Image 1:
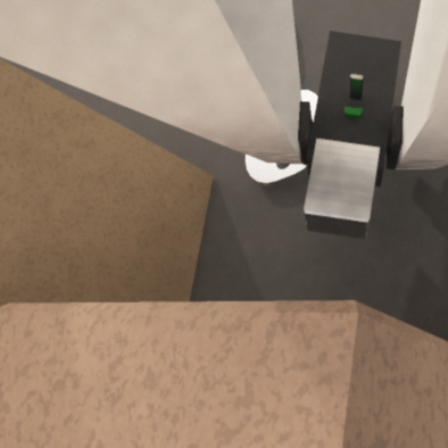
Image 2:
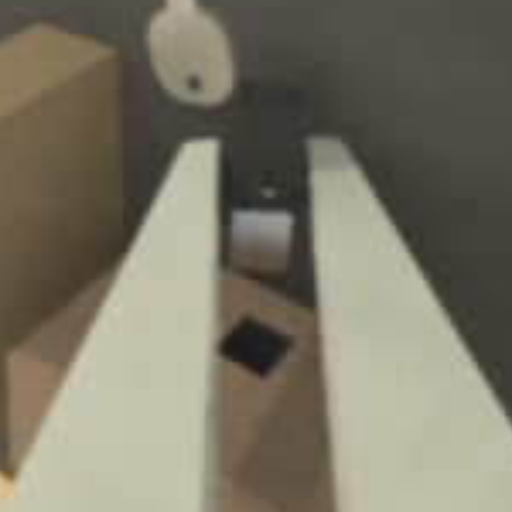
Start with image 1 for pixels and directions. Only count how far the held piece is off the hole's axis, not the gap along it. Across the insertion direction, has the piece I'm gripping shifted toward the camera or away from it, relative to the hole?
It has shifted away from the camera.
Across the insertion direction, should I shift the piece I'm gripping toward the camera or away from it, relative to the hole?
I should shift it toward the camera.
